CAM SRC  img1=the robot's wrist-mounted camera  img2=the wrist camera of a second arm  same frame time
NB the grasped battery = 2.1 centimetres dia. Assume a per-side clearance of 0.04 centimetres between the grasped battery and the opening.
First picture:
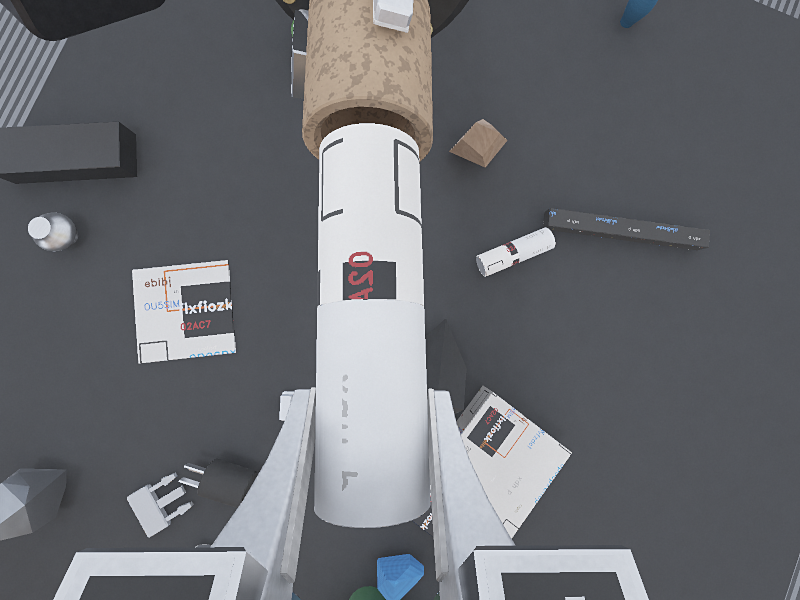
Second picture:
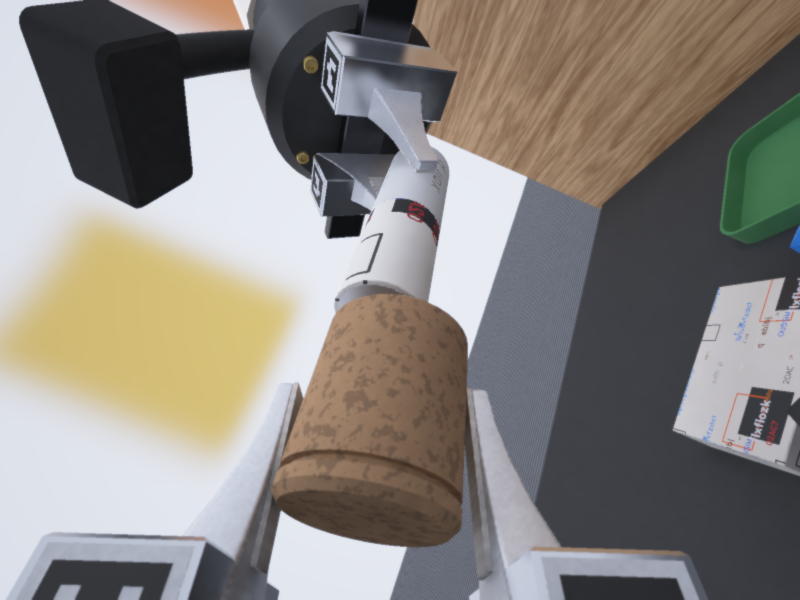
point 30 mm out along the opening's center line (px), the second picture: [415, 253]
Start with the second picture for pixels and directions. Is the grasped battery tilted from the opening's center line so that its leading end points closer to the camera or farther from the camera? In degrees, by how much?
1.4° closer
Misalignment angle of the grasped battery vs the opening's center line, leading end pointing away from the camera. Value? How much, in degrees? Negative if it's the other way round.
-1.4
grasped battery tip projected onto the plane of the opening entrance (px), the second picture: [373, 335]
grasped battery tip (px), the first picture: [369, 152]
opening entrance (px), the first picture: [368, 143]
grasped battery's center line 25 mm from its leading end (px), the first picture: [370, 266]
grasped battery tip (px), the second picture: [378, 316]
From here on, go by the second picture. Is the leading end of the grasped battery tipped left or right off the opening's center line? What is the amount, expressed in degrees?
1.3° left
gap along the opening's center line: 6 mm
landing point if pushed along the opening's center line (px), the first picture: [370, 128]
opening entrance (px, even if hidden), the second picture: [398, 341]
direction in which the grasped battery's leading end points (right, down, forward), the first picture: [-0.02, -0.99, 0.17]
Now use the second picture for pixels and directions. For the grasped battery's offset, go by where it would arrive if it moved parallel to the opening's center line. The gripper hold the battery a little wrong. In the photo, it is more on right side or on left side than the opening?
Left side
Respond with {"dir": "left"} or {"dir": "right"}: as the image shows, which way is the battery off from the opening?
{"dir": "left"}
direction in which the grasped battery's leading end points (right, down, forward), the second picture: [-0.17, 0.69, -0.70]
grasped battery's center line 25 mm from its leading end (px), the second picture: [397, 249]
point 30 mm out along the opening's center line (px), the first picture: [366, 269]
